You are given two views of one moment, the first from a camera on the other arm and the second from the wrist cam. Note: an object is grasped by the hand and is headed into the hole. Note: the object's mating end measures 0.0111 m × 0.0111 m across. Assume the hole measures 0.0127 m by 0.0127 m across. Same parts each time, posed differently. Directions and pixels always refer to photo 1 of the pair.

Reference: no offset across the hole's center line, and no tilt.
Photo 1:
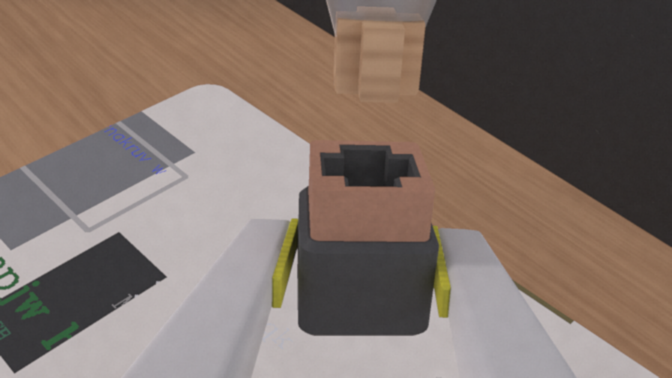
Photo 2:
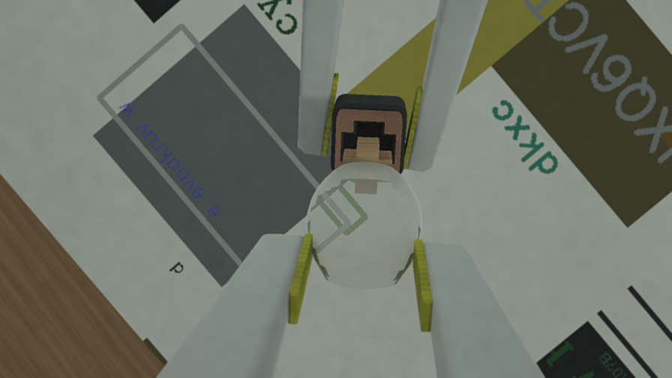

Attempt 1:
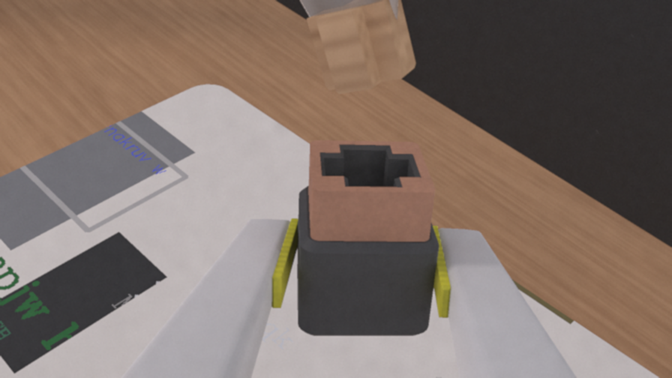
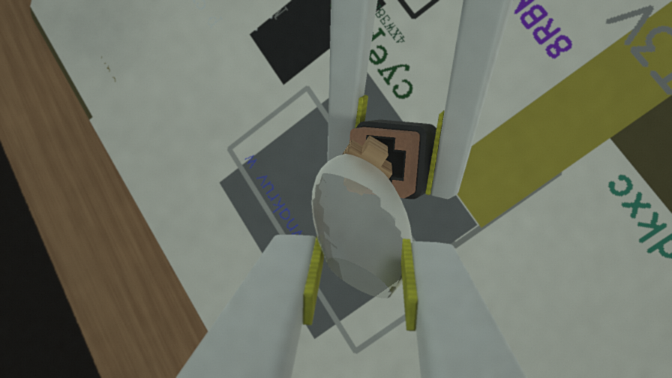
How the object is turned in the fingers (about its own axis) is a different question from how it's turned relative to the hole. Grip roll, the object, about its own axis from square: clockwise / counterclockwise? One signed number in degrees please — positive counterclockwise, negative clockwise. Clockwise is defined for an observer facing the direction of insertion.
-29
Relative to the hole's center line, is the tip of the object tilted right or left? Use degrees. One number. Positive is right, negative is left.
18
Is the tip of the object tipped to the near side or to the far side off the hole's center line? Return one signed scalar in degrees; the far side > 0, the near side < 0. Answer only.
-6
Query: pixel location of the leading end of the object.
(371, 79)
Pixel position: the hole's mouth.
(369, 164)

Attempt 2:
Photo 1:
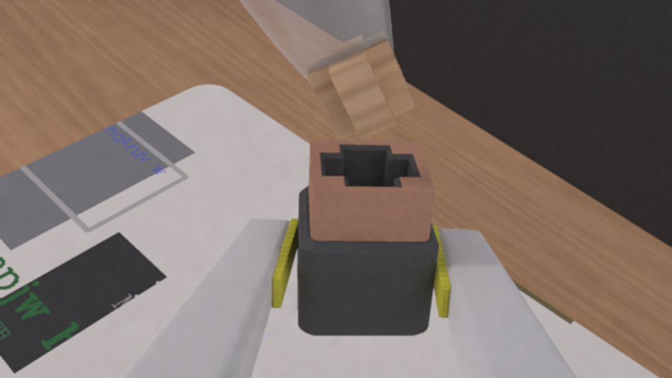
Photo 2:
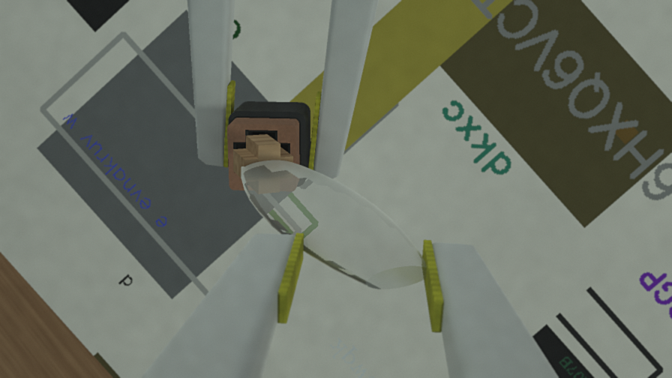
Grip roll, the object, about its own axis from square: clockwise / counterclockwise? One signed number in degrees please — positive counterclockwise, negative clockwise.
0
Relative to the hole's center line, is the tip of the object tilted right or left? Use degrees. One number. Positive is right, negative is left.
27
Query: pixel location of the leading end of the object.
(375, 117)
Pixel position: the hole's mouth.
(369, 164)
